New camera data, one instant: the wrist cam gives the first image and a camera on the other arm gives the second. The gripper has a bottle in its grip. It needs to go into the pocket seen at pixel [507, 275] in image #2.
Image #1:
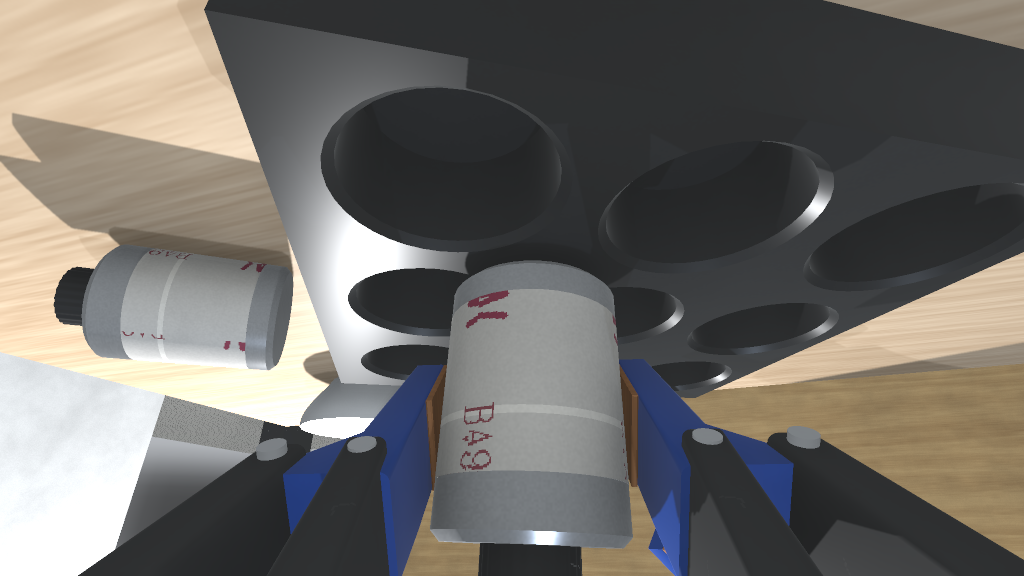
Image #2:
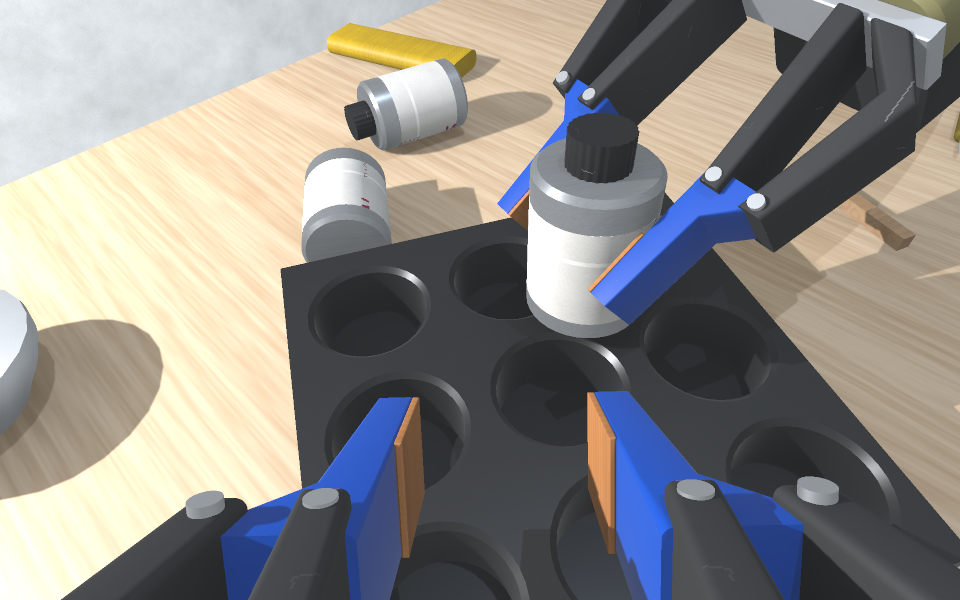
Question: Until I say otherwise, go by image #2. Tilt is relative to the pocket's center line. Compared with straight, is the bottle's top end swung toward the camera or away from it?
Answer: The top end is swung away from the camera.

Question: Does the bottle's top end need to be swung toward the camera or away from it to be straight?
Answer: The top end needs to be swung toward the camera.

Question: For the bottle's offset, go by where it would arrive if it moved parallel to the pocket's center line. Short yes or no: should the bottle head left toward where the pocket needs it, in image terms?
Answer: Yes

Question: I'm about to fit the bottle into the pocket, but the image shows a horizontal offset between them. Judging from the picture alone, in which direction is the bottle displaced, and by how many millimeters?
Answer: Right, 29.6 mm.

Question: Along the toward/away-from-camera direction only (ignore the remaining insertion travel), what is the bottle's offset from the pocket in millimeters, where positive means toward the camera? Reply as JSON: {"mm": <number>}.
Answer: {"mm": 15.9}

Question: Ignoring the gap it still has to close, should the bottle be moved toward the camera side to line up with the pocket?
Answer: No
